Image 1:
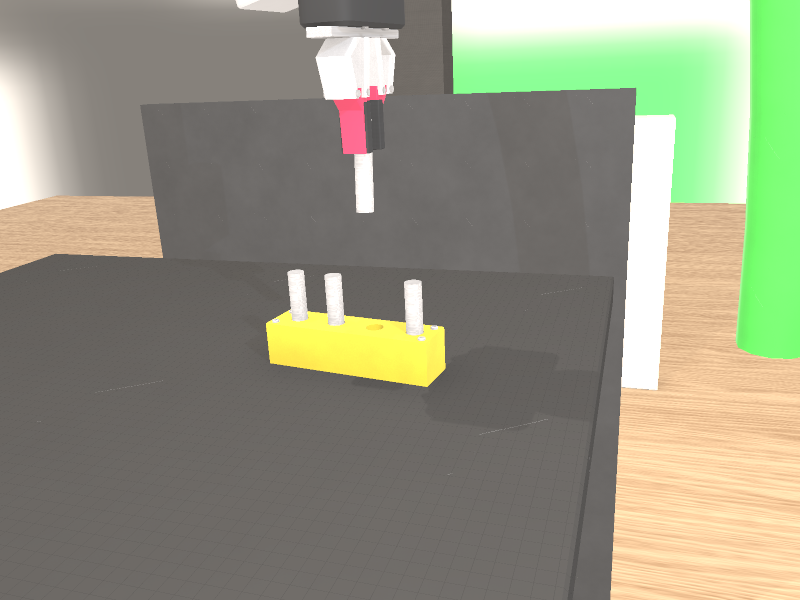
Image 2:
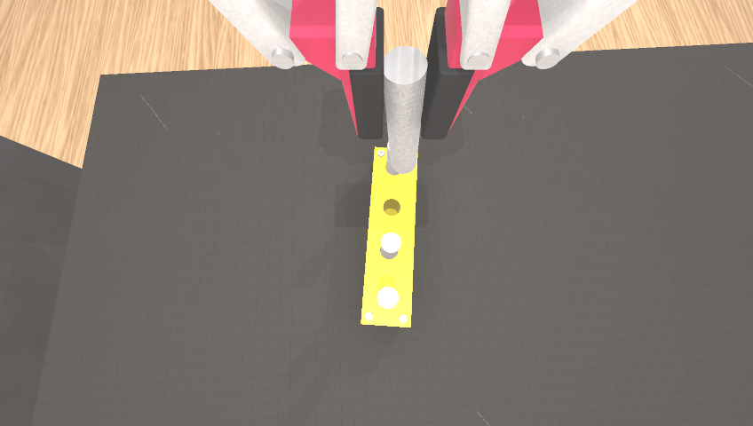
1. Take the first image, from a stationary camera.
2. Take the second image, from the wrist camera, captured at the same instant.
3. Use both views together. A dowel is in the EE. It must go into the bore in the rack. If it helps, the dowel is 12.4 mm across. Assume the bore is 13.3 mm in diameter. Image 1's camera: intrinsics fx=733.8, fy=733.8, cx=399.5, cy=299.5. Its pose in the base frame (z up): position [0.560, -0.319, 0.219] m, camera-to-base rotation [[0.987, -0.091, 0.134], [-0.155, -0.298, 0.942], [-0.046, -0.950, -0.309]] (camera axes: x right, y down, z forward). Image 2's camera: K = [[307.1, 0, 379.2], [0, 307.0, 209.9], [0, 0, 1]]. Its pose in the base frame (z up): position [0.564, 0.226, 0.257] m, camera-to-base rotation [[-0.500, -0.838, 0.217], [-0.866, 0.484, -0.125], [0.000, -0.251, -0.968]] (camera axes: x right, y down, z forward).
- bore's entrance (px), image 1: (374, 327)
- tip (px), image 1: (365, 211)
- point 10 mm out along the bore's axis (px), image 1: (373, 314)
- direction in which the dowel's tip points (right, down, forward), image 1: [0.02, 0.97, 0.24]
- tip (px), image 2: (403, 161)
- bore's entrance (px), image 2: (391, 207)
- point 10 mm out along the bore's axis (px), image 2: (392, 203)
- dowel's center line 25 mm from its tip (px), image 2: (403, 136)
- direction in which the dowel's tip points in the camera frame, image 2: [0.07, 0.25, 0.97]
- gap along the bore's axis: 87 mm
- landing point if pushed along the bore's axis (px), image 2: (394, 208)
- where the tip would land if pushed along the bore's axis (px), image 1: (372, 328)

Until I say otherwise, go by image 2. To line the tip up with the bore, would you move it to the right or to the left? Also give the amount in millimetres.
2 mm left

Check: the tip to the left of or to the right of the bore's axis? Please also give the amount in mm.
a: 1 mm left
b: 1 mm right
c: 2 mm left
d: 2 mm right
d

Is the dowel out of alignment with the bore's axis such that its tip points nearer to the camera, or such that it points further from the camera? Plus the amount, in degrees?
1° further

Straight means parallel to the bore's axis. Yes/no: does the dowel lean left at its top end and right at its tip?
yes

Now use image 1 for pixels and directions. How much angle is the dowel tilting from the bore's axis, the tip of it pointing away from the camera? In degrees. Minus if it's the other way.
-4

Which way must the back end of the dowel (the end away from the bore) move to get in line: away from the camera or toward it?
Toward it
